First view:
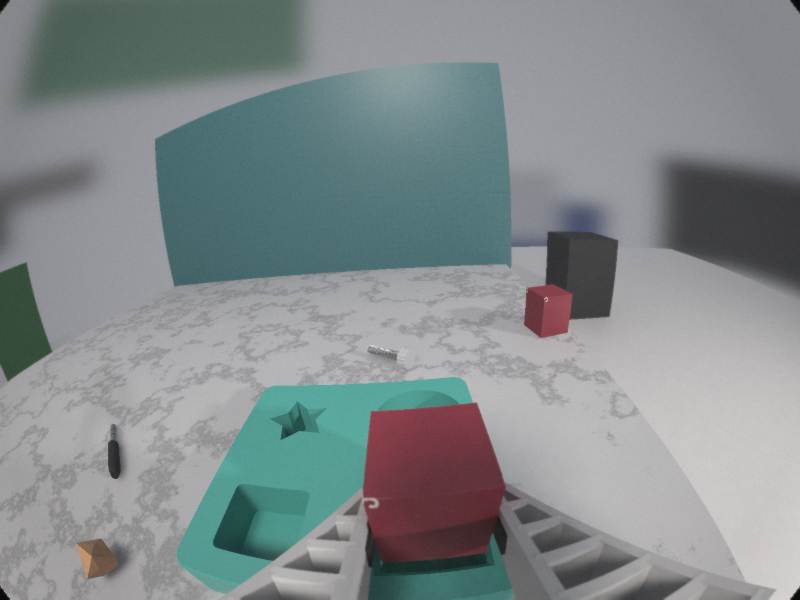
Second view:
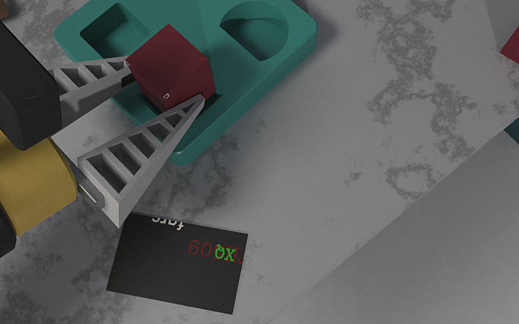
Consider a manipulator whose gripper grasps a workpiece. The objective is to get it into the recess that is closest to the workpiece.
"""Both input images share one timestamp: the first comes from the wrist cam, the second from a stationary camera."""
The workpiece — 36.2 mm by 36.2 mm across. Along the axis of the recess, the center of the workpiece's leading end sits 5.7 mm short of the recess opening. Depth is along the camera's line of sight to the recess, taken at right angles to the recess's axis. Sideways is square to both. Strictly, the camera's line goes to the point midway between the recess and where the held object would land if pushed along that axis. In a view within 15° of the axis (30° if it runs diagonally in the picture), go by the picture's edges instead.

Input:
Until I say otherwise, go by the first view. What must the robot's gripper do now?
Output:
It's lined up and straight, so slide it straight in.
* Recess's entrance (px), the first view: (430, 526)
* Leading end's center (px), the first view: (430, 519)
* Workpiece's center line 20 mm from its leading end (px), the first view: (430, 491)
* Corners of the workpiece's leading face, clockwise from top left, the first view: (384, 486), (469, 479), (486, 552), (382, 562)
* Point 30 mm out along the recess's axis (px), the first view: (429, 485)
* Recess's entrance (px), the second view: (179, 95)
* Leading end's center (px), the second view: (178, 91)
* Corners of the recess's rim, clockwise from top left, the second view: (140, 95), (182, 59), (219, 94), (177, 132)
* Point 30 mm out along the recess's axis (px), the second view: (171, 74)
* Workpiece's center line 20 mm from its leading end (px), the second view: (173, 77)
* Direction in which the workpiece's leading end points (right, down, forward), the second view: [0.04, 0.33, 0.94]
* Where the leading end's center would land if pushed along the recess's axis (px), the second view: (180, 95)
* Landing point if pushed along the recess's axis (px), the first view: (430, 525)
